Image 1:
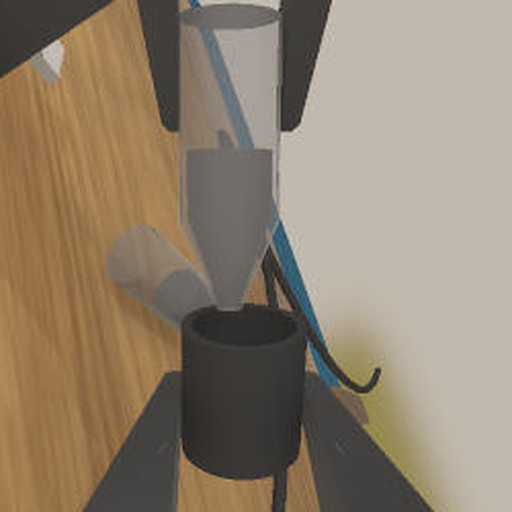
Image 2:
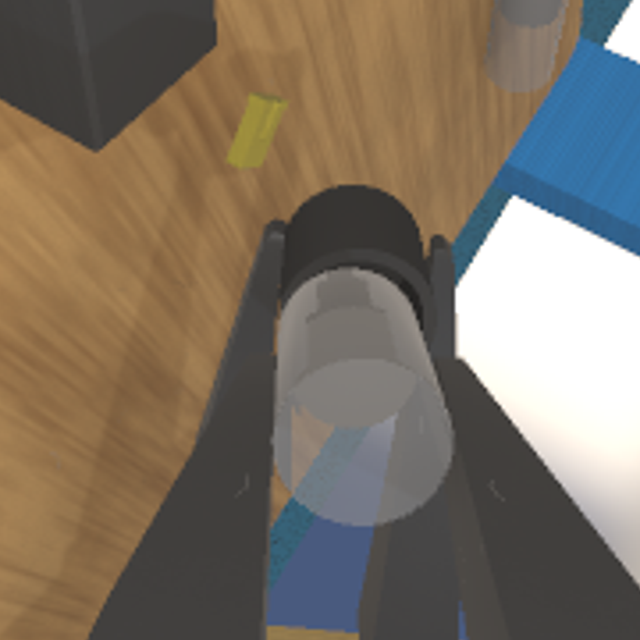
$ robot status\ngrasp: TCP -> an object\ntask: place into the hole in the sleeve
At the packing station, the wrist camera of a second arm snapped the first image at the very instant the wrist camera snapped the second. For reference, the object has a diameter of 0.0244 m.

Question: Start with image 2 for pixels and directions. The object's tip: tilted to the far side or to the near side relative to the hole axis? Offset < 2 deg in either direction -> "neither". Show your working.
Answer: If it were straight, the object would be seen about 27° from end-on
It's seen about 16° from end-on
Its rear end leans 27 - 16 = 11° to the near side, so its tip points to the far side
Answer: Far side
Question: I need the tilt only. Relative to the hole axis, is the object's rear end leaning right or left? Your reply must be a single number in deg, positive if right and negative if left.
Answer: 1
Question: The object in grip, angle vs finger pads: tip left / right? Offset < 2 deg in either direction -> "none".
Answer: none
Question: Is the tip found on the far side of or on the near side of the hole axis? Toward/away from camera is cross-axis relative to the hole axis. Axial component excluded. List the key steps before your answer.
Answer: Image 2: tip at (343, 301), hole at (357, 320)
Image 1: tip at (229, 308), hole at (244, 324)
Let g be the gap along the axis, d the offset away from image 2's camera, and s the offset to the right in image 2
s ≈ -2.5 mm
In image 2 it looks -4.0 mm out along the axis: 0.47 g + 0.88 d + 0.01 s = -4.0
In image 1 it looks 3.9 mm out along the axis: 0.93 g - 0.36 d + 0.09 s = 3.9
Solving: g = 2.2 mm, d = -5.7 mm
Answer: Near side
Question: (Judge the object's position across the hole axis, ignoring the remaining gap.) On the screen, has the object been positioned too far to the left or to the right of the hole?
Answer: It has been positioned too far to the left.
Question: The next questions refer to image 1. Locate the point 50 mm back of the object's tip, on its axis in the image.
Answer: (229, 103)
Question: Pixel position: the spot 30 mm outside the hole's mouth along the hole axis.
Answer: (247, 204)
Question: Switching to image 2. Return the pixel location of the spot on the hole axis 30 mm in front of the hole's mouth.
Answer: (364, 401)
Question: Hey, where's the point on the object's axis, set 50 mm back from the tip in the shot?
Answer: (356, 393)
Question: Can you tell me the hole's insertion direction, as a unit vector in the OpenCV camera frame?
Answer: [0.02, -0.44, 0.90]
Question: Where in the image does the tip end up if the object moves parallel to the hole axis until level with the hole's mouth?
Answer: (343, 295)
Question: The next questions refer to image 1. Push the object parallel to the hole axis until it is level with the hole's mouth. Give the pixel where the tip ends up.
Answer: (229, 317)
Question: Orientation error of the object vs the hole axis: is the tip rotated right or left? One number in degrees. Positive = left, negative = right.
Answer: -1
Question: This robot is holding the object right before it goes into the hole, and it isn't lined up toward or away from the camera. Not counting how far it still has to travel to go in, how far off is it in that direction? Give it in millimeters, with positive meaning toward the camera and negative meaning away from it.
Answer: -4.9 mm
